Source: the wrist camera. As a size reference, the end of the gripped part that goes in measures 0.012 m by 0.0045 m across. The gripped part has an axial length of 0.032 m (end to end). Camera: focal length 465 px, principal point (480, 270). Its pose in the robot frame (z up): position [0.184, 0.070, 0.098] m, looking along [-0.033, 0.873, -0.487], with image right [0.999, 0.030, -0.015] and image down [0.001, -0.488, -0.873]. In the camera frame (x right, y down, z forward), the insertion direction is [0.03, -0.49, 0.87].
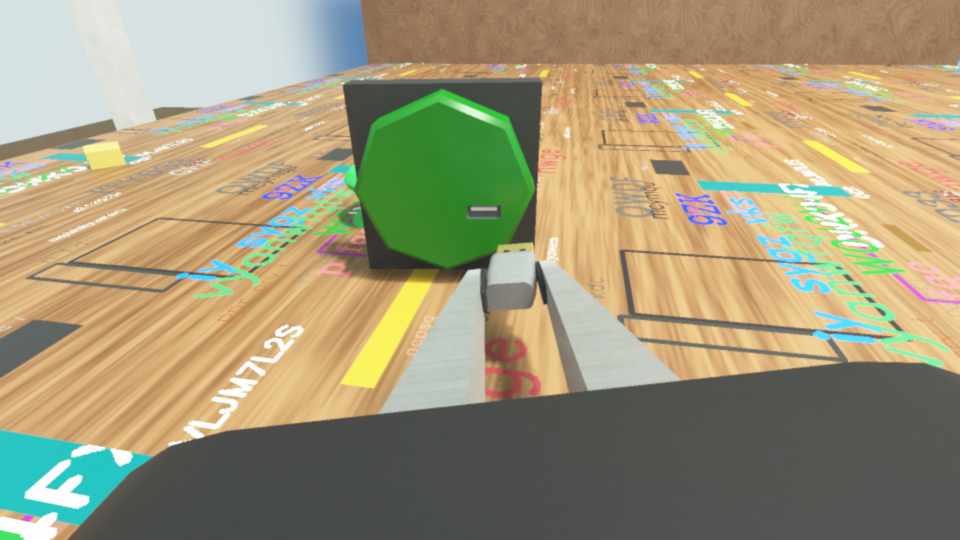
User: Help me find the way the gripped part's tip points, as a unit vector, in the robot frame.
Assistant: [0.09, 0.99, -0.04]
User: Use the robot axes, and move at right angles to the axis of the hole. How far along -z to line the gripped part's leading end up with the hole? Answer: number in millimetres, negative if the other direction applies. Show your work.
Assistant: Move right ≈ -11.2 mm, along [1.00, 0.00, 0.02]
Move to the far side ≈ -6.5 mm, along [0.02, 0.00, -1.00]
z: -11.2 × 0.02 + -6.5 × -1.0 = 6.3 mm
Answer: -6.3
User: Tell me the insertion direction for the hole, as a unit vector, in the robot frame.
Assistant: [0.00, 1.00, 0.00]
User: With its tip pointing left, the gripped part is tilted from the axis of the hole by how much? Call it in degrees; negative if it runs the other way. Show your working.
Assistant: Tip at (516, 249)
30 mm back along its center line: (510, 293)
If it were straight, that would be at (520, 296)
The difference has a component of 9.7 px left
At about 3.5 px/mm, that's 9.7 / 3.5 = 2.8 mm
Its rear end leans asin(2.8 / 30) = 5° that way, so its tip points right
Answer: -5
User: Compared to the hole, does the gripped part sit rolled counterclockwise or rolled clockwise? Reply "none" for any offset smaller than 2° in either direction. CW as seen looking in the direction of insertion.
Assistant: counterclockwise
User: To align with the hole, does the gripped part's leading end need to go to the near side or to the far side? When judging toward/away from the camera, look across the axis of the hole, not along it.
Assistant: near side
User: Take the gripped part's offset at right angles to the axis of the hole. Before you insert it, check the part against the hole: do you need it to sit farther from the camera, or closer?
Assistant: Closer
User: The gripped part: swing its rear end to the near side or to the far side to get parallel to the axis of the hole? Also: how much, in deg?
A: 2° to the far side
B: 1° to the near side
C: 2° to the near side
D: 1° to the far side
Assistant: A
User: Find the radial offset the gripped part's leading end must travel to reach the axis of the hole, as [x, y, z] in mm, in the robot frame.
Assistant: [-11.4, 0.0, 6.2]
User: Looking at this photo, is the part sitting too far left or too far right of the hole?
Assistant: It's sitting too far right.
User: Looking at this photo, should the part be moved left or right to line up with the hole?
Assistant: It should be moved left.
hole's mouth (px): (483, 212)
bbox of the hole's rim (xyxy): [466, 205, 501, 218]
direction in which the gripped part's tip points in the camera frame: [0.12, -0.45, 0.88]
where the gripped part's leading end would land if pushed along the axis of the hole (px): (514, 227)
